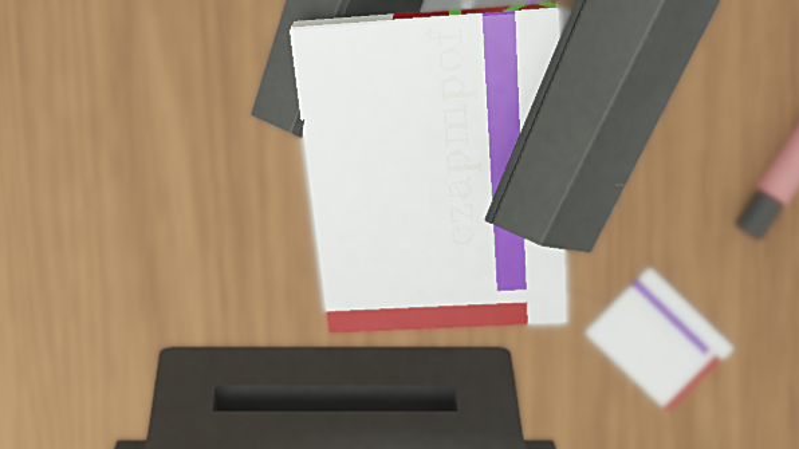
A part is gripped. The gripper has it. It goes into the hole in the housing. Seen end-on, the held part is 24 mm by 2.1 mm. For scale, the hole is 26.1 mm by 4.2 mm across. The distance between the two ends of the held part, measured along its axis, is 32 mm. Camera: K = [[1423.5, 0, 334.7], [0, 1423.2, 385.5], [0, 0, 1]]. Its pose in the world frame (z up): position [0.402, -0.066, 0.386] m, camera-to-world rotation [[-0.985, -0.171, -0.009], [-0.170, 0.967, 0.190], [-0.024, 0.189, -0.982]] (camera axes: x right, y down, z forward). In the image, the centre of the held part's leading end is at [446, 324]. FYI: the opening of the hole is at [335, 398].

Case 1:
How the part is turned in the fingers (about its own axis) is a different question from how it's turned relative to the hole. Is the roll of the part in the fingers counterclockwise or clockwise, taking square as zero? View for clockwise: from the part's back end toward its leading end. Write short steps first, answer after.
Across its leading end, its midline runs from [329, 329] to [566, 318]
Square in the fingers, that would run from [350, 299] to [551, 350]
So it's rolled about 30° counterclockwise
Answer: Counterclockwise
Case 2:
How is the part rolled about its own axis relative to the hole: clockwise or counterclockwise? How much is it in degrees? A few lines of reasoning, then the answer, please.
Across its leading end, its midline runs from [329, 329] to [566, 318]
Matched to the hole, that would run from [329, 334] to [565, 313]
So it's rolled about 5° clockwise
Answer: Clockwise, 5°
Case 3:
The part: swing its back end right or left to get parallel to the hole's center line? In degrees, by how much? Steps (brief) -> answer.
Leading end at [446, 324]
30 mm back along its center line: [424, 36]
If it were straight, that would be at [464, 57]
The difference has a component of 38.9 px left
At about 11.27 px/mm, that's 38.9 / 11.27 = 3.5 mm
Its back end leans asin(3.5 / 30) = 7° that way, so its leading end points right
Answer: Right, 7°
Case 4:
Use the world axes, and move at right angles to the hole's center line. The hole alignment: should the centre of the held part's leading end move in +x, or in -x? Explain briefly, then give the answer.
Move right ≈ -11.4 mm, along [-0.99, -0.14, 0.02]
Move away from the camera ≈ 0.9 mm, along [0.06, -0.51, -0.86]
x: -11.4 × -0.99 + 0.9 × 0.06 = 11.3 mm
Answer: +x
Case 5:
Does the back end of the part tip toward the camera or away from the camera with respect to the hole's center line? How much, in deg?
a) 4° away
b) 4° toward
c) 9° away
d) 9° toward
c
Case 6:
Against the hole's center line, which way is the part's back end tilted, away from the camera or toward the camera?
Away
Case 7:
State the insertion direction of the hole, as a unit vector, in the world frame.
[-0.13, 0.85, -0.51]
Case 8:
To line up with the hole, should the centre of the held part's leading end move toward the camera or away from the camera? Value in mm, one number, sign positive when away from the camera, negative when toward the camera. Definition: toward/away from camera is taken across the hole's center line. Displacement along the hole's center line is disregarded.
0.9
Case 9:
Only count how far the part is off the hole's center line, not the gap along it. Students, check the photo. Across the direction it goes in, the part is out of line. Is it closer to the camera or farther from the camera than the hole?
Closer
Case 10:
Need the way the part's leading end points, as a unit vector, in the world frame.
[-0.25, 0.90, -0.36]
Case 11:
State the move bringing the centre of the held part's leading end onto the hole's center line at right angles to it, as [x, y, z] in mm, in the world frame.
[11.3, 1.2, -1.0]
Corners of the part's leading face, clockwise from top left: [330, 324], [566, 313], [566, 324], [328, 334]
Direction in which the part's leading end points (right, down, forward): [0.11, 0.84, 0.53]
